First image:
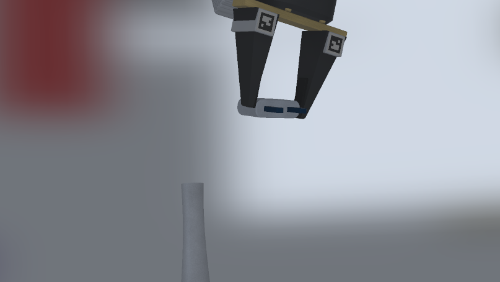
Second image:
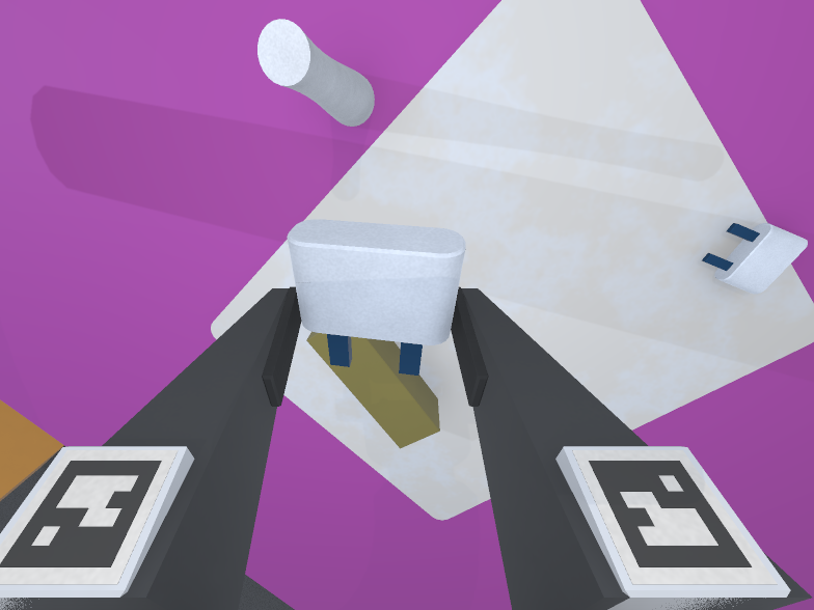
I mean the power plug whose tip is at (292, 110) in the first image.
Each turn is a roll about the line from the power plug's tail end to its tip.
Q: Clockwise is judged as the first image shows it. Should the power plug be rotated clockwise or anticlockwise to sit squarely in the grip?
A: clockwise
